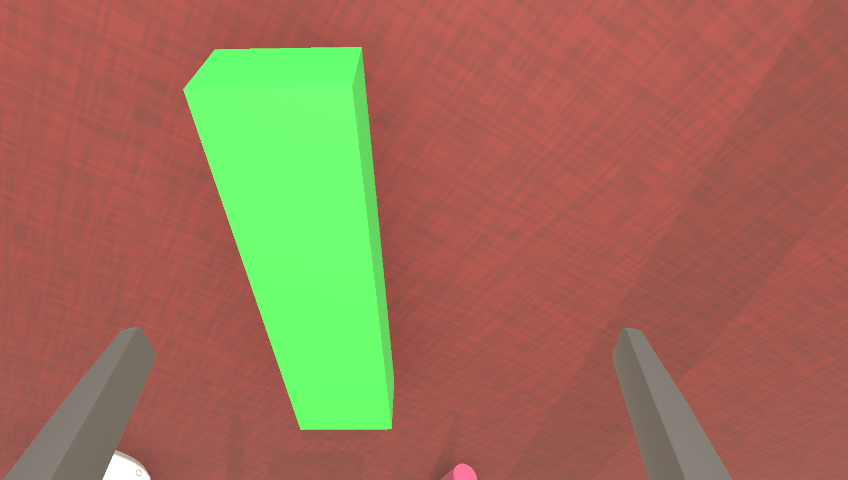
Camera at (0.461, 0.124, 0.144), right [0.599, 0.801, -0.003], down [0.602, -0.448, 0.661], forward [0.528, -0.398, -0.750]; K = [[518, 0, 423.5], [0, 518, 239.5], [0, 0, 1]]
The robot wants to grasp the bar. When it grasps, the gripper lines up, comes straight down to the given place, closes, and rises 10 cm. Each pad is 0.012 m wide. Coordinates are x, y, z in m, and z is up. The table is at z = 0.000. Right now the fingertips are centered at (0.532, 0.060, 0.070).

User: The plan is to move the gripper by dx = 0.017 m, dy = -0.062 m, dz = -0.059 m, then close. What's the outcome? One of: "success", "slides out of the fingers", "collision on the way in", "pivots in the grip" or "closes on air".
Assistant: success

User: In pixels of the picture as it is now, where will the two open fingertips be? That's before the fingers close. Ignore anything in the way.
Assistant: (153, 297) and (436, 297)

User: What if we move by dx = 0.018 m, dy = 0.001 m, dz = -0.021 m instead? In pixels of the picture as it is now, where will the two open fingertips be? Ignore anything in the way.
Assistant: (239, 309) and (626, 309)
